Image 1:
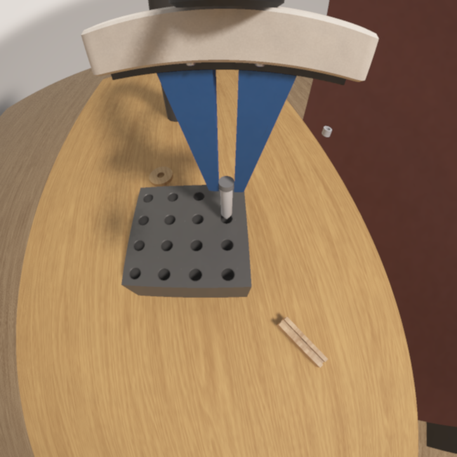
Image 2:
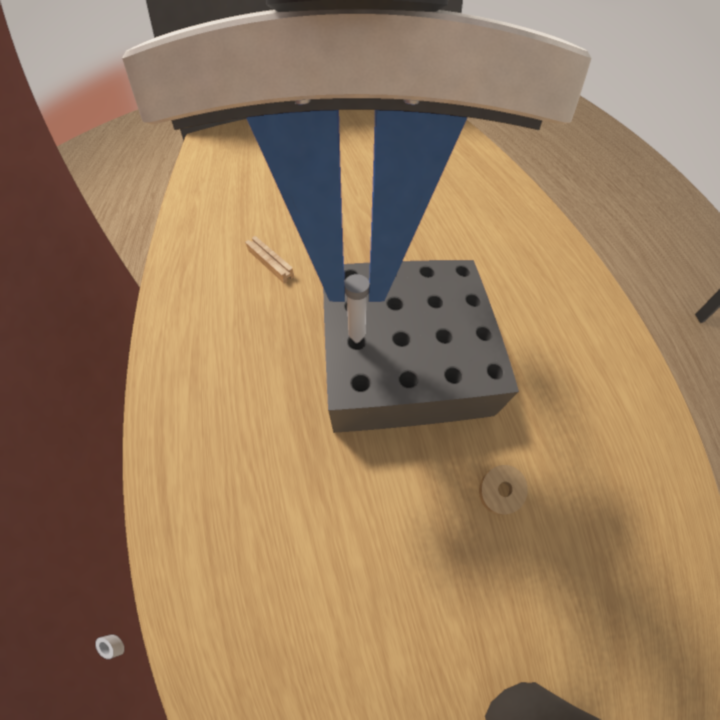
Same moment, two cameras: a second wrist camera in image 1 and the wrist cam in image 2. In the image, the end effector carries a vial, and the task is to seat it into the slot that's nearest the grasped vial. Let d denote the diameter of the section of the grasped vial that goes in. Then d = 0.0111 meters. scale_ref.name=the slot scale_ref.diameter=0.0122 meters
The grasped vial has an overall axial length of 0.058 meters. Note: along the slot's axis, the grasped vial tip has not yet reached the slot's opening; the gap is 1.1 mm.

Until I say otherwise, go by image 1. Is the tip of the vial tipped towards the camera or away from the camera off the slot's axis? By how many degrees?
0°
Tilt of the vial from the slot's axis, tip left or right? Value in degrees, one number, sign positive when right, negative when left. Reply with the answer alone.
0
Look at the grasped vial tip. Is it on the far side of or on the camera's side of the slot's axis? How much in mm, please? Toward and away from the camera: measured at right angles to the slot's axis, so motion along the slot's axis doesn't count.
0.0 mm
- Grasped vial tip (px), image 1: (226, 217)
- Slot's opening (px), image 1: (226, 218)
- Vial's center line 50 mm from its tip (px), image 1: (226, 187)
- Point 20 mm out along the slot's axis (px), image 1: (226, 207)
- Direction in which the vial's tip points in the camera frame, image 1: [0.00, 0.50, 0.86]
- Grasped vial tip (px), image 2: (356, 340)
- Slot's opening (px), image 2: (356, 341)
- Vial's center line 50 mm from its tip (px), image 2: (356, 293)
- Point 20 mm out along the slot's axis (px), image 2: (356, 325)
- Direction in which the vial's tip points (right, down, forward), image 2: [0.00, 0.50, 0.86]
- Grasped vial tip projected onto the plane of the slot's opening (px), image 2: (356, 341)
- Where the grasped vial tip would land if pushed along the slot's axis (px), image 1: (226, 218)
